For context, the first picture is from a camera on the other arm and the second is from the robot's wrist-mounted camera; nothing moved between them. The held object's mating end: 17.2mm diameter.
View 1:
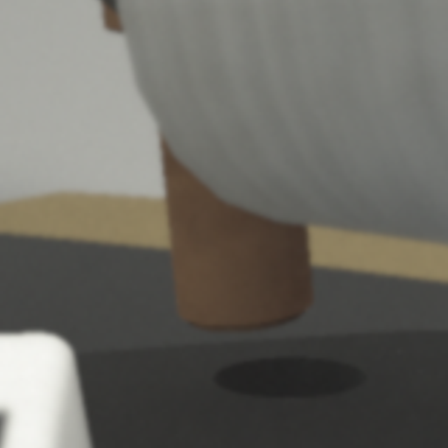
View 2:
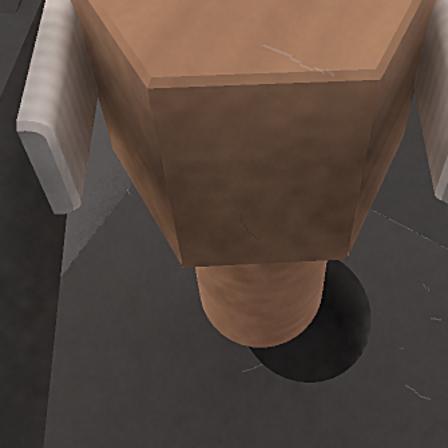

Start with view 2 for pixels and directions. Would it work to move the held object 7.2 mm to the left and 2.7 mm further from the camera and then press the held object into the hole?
Not yet. That move goes the wrong way. Swing the held object's upper end 5 degrees to the right, pivoting on its lower end. Shift the held object 7.2 mm to the right and 2.7 mm further from the camera. Then slide it straight in.
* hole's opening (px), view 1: x=290, y=376
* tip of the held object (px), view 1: x=246, y=314
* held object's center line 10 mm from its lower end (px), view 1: x=239, y=238
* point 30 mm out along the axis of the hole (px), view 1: x=289, y=150
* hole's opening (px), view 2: x=305, y=311
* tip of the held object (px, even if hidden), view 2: x=261, y=287
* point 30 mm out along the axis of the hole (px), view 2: x=339, y=222
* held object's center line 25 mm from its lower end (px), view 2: x=260, y=202
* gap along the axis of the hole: 9.6 mm
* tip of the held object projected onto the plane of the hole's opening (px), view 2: x=255, y=312
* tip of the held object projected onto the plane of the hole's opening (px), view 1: x=247, y=388
